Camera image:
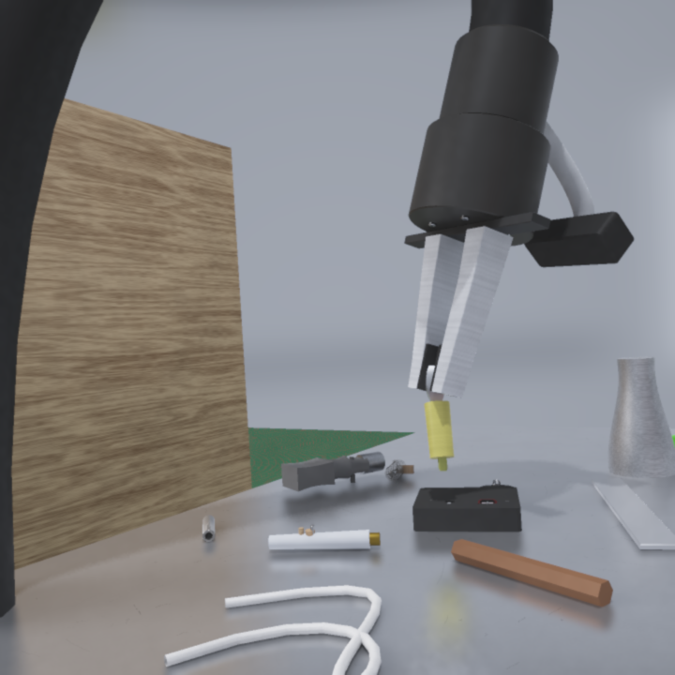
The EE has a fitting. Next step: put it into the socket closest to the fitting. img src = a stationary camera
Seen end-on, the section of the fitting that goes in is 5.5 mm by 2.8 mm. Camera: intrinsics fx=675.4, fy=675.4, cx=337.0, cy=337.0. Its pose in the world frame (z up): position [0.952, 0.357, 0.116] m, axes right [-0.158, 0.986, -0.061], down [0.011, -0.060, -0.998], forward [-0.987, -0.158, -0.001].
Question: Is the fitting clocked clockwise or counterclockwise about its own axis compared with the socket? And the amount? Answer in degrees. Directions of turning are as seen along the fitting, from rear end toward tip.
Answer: Hard to tell from this view: somewhere between 31° clockwise and 19° counterclockwise. A closer look or another angle would help.
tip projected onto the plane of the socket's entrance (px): (445, 501)
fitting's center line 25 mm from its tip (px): (439, 429)

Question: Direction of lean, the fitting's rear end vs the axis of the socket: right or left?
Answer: left

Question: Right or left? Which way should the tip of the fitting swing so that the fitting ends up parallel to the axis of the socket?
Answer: left

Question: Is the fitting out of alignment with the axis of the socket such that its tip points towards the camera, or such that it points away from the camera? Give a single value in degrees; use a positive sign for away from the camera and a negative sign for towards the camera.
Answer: -17

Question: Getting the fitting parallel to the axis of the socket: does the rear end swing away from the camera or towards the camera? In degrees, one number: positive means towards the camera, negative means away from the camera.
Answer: 17

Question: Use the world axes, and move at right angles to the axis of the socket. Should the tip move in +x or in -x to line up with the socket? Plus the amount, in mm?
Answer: Can't tell exactly from this view: probably between 8.0 mm -x and 3.0 mm +x. I'd look again from closer, or from another side.

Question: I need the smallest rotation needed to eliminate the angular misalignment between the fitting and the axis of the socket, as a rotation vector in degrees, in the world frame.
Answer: [-2, 17, 0]
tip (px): (443, 470)

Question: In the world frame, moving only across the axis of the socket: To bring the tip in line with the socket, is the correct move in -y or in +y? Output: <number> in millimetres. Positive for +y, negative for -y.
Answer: 2.7

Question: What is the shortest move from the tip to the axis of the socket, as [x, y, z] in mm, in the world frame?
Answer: [0.1, 2.7, 0.0]
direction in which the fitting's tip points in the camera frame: [0.05, 0.95, -0.30]

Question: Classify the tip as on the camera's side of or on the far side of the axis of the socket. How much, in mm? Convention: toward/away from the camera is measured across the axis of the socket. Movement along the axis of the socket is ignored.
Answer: Unclear from this view: probably between 7.0 mm to the camera's side and 4.0 mm to the far side. I'd look again from closer, or from another side.
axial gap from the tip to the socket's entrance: 18.5 mm
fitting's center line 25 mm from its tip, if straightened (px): (440, 429)

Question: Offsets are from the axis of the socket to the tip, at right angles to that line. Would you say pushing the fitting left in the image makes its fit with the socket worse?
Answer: Yes
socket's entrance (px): (449, 501)

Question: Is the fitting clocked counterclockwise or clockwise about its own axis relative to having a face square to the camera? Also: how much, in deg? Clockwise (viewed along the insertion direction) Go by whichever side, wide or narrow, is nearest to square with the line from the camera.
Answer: Can't tell exactly from this view: somewhere between 17° clockwise and 33° counterclockwise. A closer look or another angle would help.

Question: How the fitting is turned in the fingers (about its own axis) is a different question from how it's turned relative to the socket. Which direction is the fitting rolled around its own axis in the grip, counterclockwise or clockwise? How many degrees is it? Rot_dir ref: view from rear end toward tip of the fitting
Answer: Can't tell exactly from this view: somewhere between 61° clockwise and 10° clockwise. I'd look again from closer, or from another side.
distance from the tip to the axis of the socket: 2.7 mm
